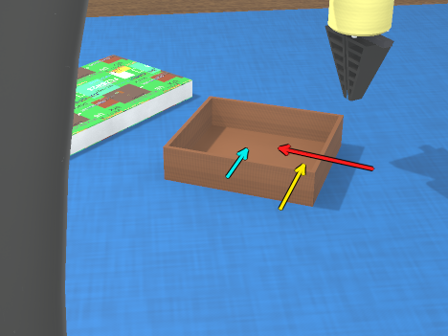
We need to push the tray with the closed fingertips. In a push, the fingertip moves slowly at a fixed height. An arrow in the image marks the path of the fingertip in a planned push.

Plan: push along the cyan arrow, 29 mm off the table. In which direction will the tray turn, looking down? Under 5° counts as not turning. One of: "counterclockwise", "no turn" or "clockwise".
no turn
